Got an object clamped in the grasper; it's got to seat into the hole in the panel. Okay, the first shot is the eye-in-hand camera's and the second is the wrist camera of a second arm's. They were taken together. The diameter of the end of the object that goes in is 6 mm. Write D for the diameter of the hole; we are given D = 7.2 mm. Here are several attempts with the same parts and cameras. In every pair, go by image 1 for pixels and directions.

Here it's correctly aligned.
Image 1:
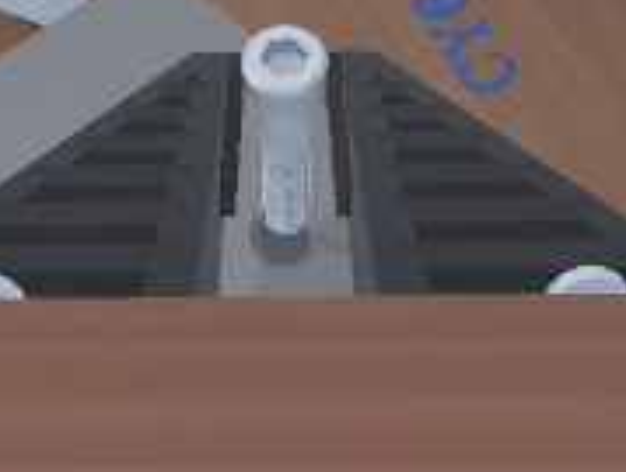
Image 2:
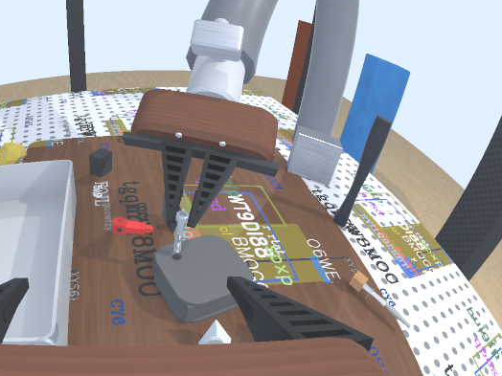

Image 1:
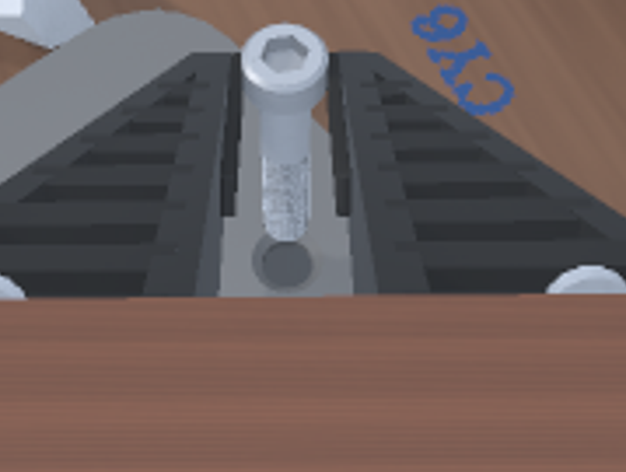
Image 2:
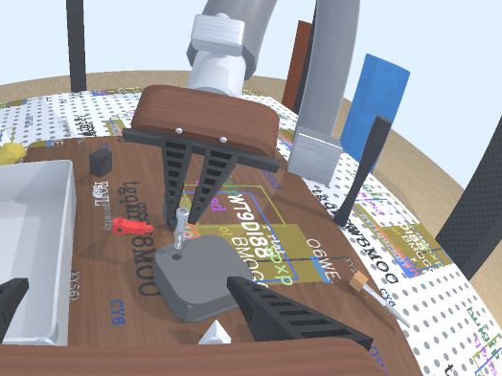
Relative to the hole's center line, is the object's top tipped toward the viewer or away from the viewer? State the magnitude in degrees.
2° away
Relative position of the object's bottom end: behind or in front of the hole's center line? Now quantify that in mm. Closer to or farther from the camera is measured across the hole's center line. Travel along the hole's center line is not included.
0.4 mm behind
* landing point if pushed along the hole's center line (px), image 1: (286, 256)
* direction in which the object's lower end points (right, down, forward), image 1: [0.00, 0.59, 0.81]

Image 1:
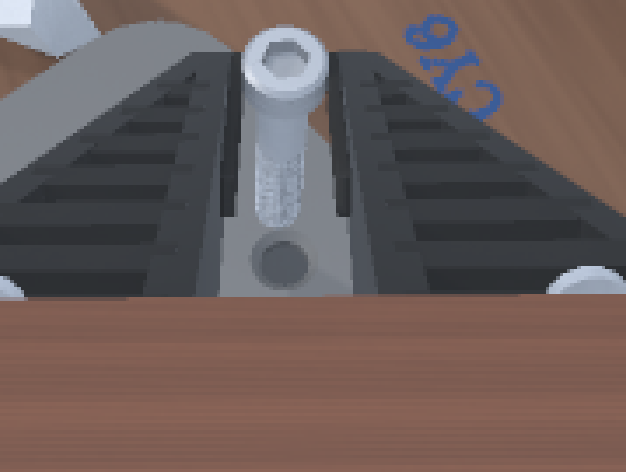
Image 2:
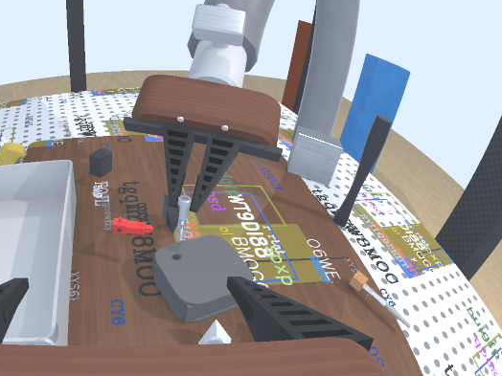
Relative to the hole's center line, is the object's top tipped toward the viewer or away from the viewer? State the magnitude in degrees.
2° toward
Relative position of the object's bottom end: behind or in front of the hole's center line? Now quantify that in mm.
1.3 mm in front
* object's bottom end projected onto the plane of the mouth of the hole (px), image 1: (278, 267)
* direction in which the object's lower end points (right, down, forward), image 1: [-0.04, 0.53, 0.85]

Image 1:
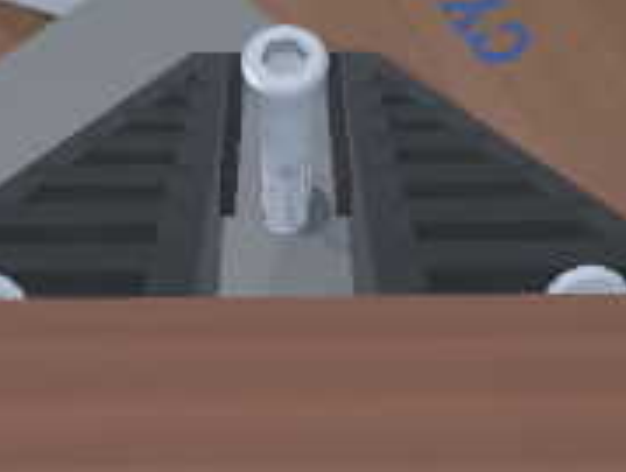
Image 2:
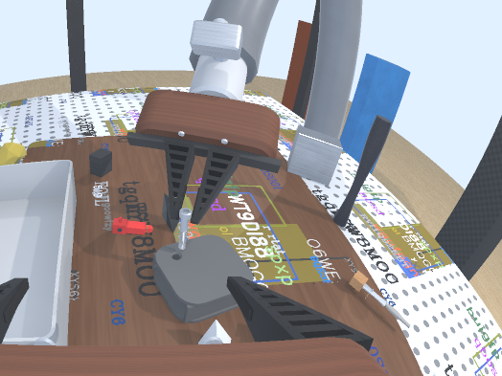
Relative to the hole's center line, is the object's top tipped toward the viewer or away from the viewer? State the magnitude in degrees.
0°
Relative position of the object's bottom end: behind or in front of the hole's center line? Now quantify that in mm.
4.4 mm in front
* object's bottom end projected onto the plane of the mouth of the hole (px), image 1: (287, 235)
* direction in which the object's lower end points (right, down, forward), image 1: [0.00, 0.55, 0.83]

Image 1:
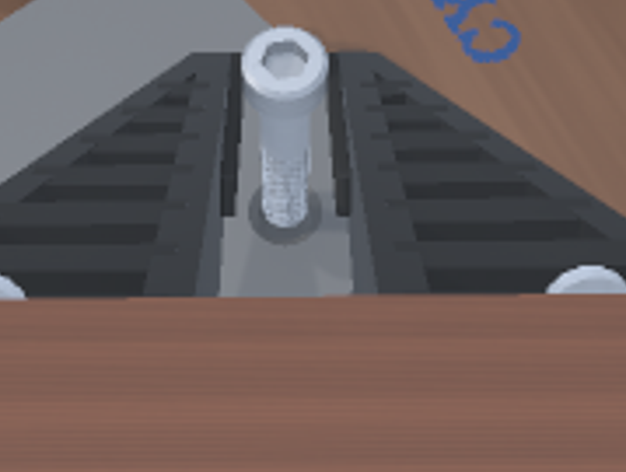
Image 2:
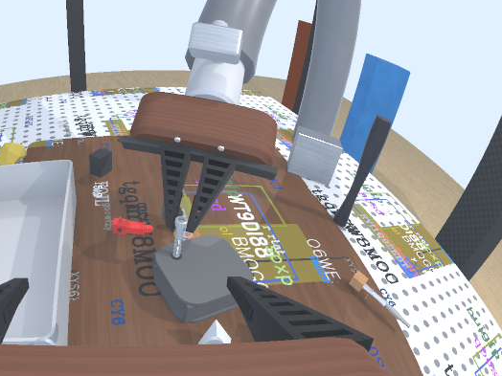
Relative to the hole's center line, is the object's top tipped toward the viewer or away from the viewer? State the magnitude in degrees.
0°
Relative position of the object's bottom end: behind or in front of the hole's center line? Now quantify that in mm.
0.0 mm
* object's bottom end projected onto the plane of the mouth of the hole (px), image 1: (285, 211)
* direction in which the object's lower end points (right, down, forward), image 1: [-0.01, 0.52, 0.85]

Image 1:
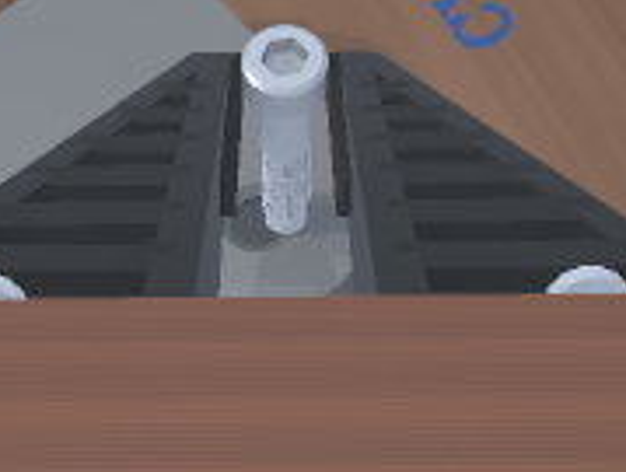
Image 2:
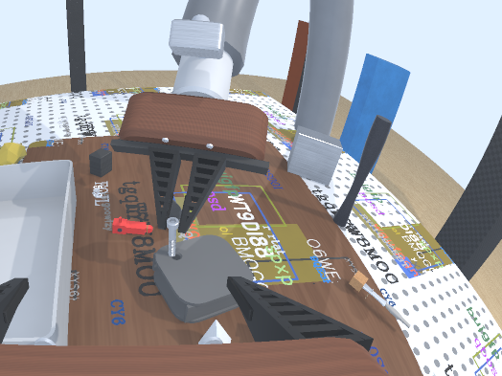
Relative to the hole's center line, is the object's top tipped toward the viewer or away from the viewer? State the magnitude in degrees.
4° away
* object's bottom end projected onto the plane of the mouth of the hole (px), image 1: (286, 215)
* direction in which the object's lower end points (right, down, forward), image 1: [0.00, 0.55, 0.83]
